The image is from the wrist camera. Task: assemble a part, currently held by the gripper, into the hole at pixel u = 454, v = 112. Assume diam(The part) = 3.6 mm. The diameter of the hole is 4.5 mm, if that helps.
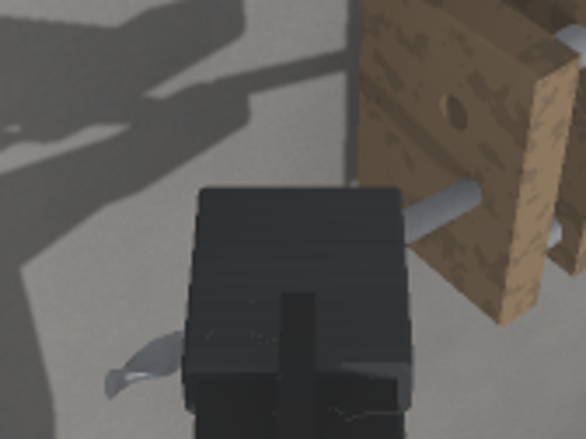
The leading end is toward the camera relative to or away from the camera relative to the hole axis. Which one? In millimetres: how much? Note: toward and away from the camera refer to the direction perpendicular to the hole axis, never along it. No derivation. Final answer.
away, 5 mm
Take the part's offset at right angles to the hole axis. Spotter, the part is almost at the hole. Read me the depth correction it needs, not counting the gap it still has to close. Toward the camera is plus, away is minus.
+5 mm
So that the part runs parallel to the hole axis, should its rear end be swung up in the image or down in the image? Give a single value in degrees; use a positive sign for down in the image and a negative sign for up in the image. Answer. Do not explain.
3
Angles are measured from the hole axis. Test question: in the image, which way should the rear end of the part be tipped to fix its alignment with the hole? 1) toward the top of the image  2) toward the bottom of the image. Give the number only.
2
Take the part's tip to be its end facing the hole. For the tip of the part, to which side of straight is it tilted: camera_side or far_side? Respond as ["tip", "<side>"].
["tip", "far_side"]
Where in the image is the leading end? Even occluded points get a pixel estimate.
[471, 191]
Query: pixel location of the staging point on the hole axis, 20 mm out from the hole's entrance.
[320, 191]
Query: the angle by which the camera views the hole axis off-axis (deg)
57°
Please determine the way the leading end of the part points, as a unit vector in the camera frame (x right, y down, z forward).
[0.65, -0.28, 0.70]
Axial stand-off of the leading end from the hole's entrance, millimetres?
1 mm
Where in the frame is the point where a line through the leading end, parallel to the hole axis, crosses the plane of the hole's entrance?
[474, 189]
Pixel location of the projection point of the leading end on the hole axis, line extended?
[451, 114]
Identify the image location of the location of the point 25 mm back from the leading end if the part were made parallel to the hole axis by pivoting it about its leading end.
[307, 296]
